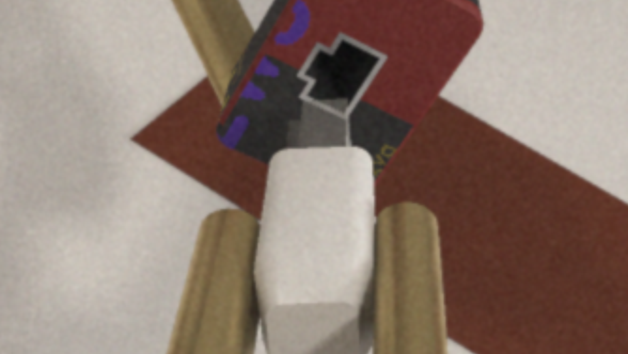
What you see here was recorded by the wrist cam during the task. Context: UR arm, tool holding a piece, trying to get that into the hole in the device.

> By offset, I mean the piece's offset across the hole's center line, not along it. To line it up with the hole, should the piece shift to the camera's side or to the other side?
the camera's side
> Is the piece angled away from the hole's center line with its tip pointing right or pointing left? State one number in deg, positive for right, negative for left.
-1
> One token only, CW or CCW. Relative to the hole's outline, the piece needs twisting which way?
CW
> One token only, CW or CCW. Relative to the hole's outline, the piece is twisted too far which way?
CCW
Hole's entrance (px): (343, 77)
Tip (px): (327, 131)
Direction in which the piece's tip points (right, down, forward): [-0.04, -0.46, 0.89]
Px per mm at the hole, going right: 6.3
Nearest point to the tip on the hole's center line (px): (340, 114)
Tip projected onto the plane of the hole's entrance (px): (330, 92)
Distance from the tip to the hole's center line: 4 mm
